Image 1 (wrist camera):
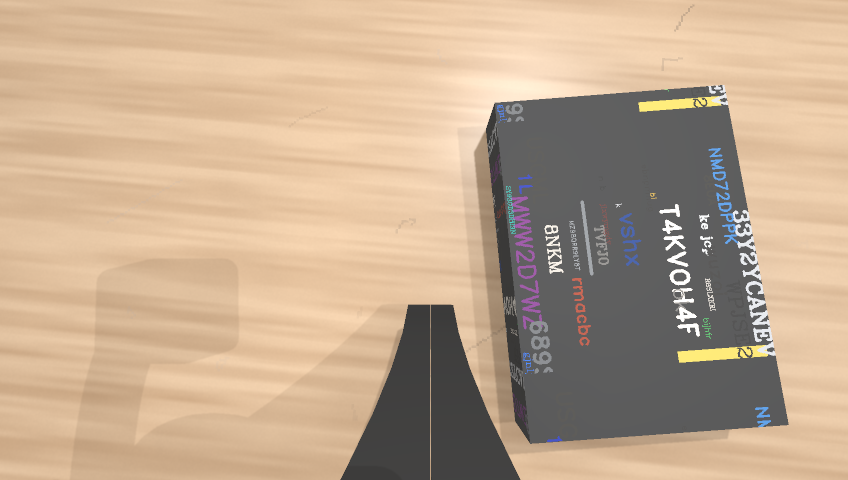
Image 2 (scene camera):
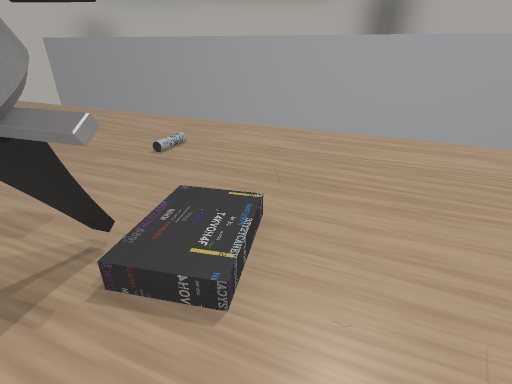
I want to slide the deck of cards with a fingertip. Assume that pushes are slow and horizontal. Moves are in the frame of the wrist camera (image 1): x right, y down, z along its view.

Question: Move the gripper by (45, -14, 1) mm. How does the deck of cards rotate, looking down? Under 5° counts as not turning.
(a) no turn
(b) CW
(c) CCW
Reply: a

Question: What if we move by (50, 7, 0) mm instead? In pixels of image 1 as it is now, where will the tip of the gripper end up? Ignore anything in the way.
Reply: (615, 339)

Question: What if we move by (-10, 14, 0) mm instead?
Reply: (395, 363)

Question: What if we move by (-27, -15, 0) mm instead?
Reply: (332, 258)
